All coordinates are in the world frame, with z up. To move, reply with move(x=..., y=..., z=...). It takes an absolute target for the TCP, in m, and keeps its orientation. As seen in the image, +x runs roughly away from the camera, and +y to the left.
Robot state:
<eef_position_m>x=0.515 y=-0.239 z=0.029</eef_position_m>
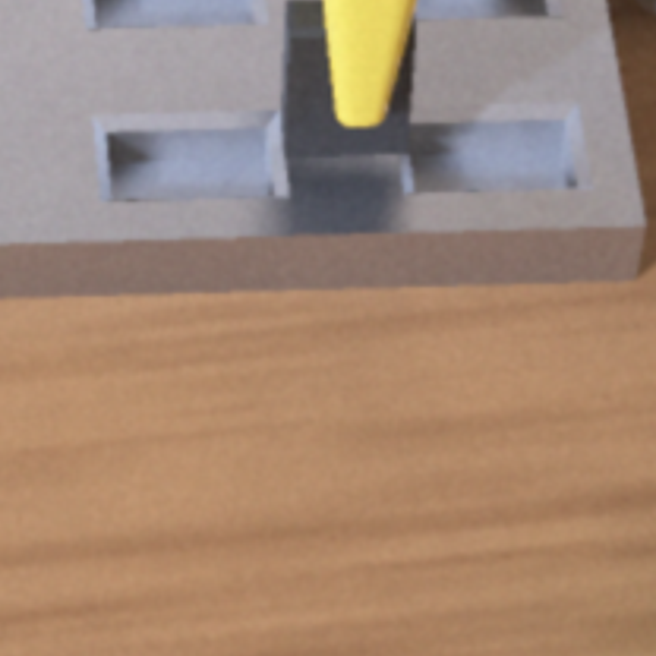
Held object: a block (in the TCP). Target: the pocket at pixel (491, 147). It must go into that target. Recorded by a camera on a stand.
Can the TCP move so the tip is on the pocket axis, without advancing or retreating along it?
move(x=0.518, y=-0.258, z=0.029)
